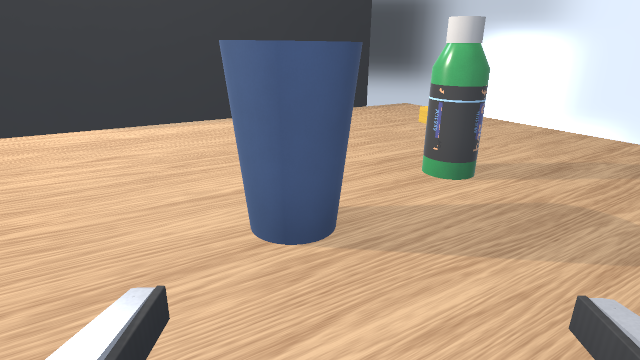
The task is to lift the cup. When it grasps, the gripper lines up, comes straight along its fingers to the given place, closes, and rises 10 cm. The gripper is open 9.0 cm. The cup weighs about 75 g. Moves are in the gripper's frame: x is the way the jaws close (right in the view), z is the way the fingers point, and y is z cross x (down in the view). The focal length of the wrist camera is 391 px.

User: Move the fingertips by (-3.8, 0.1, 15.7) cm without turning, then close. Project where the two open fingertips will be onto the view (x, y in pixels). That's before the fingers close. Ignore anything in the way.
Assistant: (205, 140) and (354, 142)

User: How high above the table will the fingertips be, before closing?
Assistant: 5.2 cm

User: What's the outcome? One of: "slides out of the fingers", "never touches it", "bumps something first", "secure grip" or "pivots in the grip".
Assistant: secure grip

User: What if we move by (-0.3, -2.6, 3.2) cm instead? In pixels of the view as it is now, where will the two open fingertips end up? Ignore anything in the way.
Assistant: (189, 152) and (512, 158)

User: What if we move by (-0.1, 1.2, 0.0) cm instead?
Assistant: (172, 346) and (557, 356)
